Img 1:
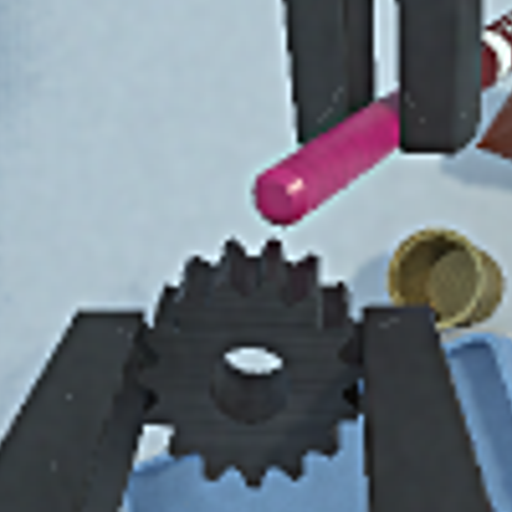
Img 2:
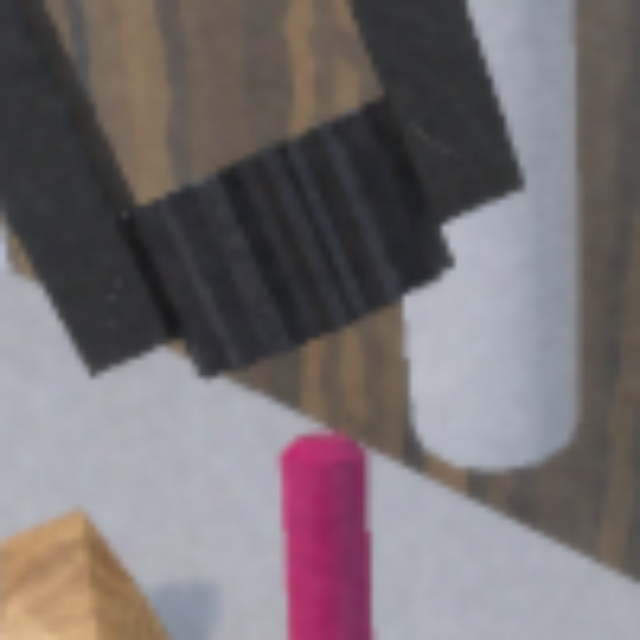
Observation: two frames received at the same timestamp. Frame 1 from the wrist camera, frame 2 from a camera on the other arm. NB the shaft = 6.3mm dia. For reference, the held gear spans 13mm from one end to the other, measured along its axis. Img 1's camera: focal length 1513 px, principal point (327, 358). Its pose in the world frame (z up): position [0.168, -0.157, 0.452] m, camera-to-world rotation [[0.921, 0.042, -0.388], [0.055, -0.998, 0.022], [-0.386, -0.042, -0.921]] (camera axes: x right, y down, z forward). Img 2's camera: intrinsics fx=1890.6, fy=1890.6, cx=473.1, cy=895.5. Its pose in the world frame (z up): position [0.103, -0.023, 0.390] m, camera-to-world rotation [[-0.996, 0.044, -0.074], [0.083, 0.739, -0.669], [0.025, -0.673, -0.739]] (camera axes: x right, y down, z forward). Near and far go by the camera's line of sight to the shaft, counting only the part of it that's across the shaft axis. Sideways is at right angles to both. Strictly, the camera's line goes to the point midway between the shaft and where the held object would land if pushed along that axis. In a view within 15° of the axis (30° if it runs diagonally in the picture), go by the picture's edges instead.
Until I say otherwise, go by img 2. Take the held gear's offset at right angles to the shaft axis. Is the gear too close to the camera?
No.
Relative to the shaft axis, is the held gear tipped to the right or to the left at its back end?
left
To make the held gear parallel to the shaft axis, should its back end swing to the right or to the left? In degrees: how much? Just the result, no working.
22° right
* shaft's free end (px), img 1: (275, 200)
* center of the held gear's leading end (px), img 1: (256, 337)
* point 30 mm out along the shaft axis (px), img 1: (132, 296)
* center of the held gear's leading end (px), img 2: (327, 320)
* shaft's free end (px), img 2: (322, 437)
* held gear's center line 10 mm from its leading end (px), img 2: (271, 191)
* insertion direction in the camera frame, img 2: [0.01, 0.91, 0.41]
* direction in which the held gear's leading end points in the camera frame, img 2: [0.38, 0.84, 0.39]
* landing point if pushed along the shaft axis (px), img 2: (330, 407)
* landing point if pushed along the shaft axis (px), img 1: (282, 315)
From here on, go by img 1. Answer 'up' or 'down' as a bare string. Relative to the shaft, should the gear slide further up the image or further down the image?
up
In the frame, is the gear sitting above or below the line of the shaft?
Below
